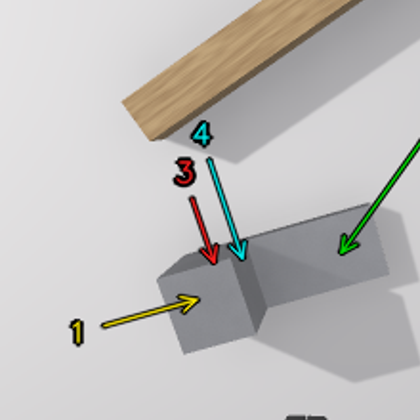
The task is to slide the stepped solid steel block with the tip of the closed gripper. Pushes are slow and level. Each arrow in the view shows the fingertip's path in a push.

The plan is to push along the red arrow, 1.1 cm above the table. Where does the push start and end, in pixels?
From (192, 198) to (214, 262)

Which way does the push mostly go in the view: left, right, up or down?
down

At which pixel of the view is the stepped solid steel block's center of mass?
(246, 281)

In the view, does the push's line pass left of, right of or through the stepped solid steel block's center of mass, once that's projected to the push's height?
Left of it

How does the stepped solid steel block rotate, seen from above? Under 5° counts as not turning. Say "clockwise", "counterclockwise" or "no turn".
counterclockwise
